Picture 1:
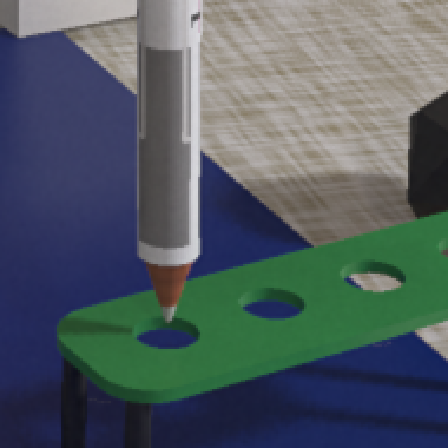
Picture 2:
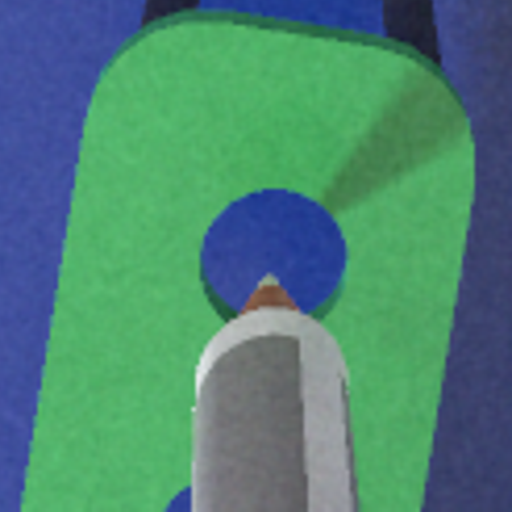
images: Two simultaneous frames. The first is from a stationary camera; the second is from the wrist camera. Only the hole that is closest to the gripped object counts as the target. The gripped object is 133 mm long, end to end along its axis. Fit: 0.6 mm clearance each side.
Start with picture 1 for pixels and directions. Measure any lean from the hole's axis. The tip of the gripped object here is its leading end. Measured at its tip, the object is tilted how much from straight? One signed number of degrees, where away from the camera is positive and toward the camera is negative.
-2°

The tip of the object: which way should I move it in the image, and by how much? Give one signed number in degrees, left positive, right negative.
2°

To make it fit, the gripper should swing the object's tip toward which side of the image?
Left

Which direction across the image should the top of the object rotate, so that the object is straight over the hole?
Right
